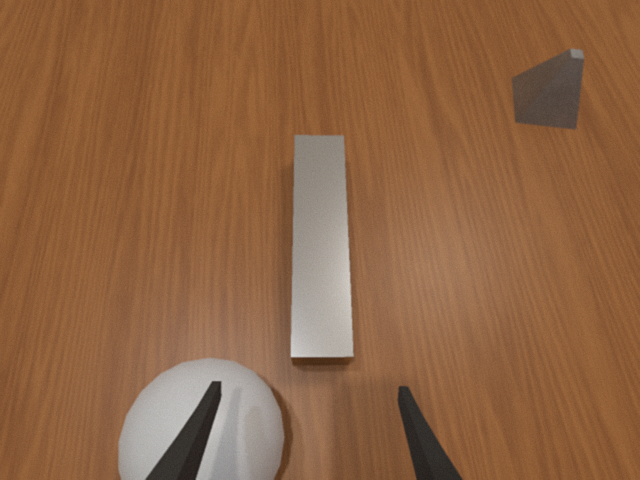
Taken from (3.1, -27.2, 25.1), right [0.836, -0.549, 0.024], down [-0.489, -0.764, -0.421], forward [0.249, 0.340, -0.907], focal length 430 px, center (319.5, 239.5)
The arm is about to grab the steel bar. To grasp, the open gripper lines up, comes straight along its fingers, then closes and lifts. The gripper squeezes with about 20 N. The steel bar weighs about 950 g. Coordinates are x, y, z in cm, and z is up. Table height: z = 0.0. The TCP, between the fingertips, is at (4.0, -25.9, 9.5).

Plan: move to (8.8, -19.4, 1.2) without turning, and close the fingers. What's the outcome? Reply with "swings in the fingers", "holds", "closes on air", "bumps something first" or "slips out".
holds

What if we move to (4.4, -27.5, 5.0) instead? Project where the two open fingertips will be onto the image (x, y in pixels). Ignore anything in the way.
(267, 425) and (409, 429)

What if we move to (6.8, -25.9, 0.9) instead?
(296, 375) and (409, 378)

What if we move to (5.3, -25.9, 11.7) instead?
(247, 354) and (447, 360)

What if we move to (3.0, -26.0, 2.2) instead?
(230, 417) and (355, 421)
